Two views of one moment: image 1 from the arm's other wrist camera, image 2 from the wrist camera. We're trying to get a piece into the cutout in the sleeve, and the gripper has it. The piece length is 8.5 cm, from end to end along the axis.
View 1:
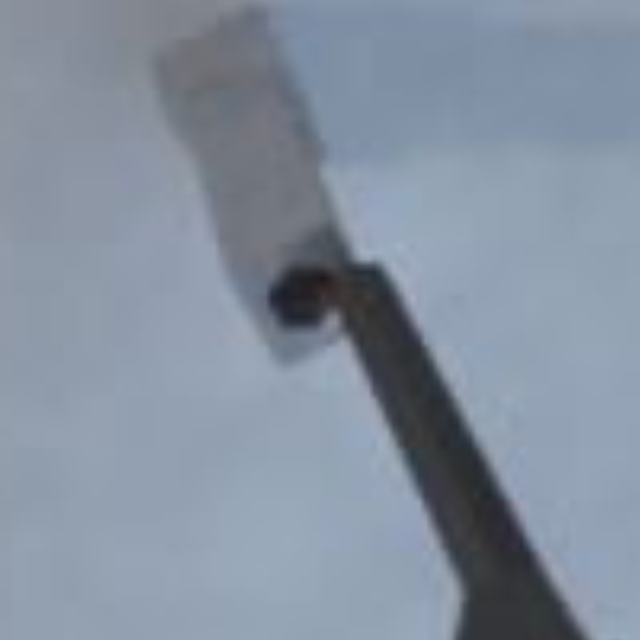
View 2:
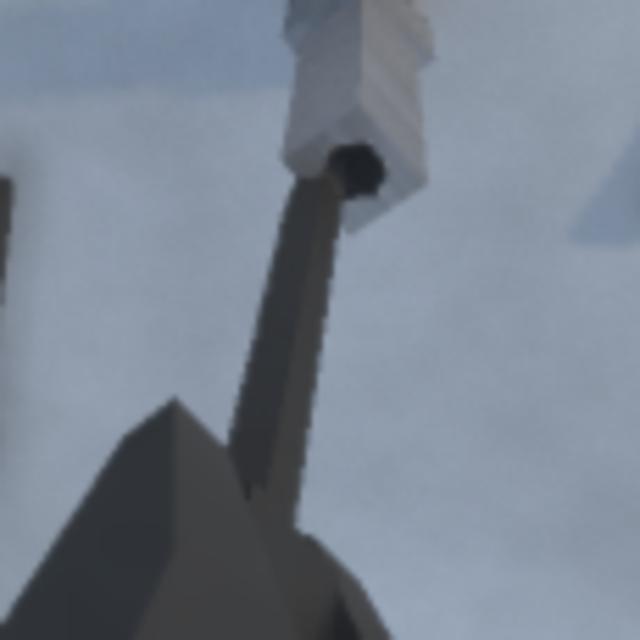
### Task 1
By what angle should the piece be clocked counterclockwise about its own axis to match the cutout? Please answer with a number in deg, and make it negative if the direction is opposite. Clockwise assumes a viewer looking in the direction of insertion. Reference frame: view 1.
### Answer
0
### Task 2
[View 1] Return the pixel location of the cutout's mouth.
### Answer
(306, 298)
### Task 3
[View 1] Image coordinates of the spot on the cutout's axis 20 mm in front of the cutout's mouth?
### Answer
(343, 404)
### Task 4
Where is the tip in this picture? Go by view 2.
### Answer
(314, 201)
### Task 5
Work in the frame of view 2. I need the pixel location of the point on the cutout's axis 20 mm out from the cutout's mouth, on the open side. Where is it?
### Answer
(351, 255)
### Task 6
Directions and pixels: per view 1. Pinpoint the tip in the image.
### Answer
(360, 288)
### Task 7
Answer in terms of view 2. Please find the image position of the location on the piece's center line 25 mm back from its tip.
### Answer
(292, 311)
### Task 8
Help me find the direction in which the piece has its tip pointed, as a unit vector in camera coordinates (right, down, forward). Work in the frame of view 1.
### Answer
[-0.22, -0.58, 0.79]
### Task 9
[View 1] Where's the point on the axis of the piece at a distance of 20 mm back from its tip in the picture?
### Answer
(414, 398)
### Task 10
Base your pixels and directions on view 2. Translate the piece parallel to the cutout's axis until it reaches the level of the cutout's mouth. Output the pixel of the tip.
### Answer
(314, 193)
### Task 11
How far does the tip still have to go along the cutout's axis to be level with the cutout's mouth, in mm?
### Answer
2.0 mm
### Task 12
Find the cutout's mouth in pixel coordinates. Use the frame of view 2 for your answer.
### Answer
(354, 172)
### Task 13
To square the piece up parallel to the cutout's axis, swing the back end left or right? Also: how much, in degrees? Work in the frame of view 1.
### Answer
2° left
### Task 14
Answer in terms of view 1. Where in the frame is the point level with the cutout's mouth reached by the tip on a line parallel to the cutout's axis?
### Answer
(356, 279)
